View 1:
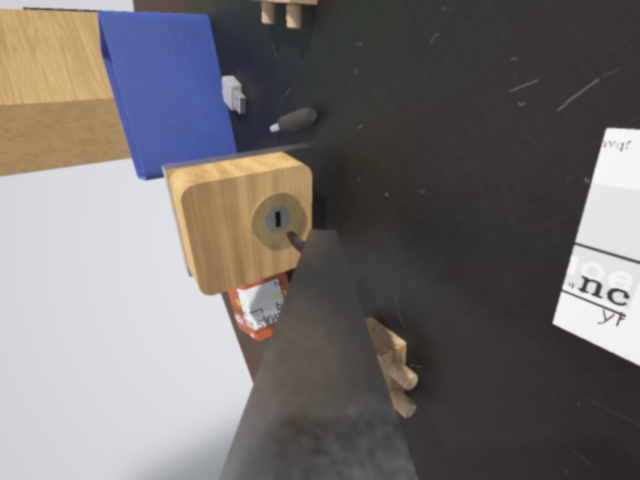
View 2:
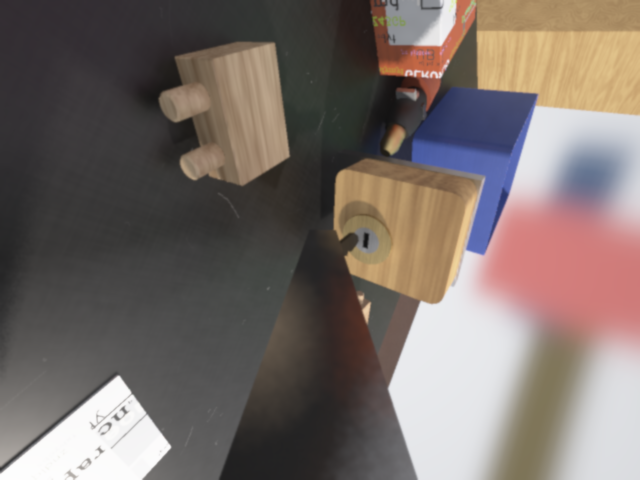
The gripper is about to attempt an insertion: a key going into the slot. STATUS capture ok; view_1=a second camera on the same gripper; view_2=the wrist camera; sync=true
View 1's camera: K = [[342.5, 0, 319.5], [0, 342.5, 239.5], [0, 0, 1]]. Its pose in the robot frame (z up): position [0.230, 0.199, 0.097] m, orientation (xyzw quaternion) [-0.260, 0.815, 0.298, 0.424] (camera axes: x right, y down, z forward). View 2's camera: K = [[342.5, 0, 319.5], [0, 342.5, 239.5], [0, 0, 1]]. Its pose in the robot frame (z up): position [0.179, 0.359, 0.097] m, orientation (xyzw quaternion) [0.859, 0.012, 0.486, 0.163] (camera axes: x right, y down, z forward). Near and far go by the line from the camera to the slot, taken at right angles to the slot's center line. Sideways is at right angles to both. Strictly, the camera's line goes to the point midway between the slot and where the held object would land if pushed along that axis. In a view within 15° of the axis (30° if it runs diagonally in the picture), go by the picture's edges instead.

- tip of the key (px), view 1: [288, 233]
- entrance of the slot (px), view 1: [278, 219]
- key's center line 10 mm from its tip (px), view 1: [298, 243]
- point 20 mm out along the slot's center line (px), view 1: [297, 237]
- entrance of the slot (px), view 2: [365, 240]
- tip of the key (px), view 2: [356, 238]
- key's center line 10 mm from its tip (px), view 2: [346, 246]
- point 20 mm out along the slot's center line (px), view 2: [346, 257]
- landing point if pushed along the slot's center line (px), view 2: [363, 231]
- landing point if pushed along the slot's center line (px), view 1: [281, 226]
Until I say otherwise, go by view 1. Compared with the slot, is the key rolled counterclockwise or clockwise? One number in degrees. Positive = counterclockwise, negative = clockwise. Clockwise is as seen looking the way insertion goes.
13
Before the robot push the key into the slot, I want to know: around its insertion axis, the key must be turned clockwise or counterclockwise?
Clockwise
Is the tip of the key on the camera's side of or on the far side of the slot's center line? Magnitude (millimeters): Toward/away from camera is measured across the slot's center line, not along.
far side, 5 mm
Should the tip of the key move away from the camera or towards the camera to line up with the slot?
towards
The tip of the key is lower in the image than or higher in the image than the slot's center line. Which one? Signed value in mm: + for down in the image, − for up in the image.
2
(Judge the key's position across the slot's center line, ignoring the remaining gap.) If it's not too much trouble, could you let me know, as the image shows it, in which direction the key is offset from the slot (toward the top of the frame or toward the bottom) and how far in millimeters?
Toward the bottom of the frame, 2 mm
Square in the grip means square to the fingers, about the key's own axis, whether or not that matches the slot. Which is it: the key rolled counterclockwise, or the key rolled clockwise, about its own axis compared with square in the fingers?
counterclockwise
